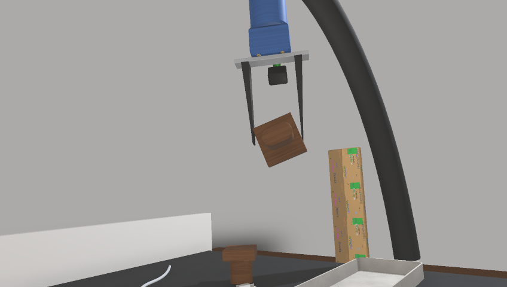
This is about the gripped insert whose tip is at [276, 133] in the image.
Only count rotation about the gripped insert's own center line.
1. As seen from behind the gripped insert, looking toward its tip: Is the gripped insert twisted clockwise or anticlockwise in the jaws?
clockwise

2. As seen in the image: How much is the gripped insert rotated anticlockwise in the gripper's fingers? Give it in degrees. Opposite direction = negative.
+18

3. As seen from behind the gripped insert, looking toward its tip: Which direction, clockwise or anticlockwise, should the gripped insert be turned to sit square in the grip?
anticlockwise

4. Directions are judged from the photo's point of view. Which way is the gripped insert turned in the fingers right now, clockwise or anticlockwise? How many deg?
anticlockwise, 18°
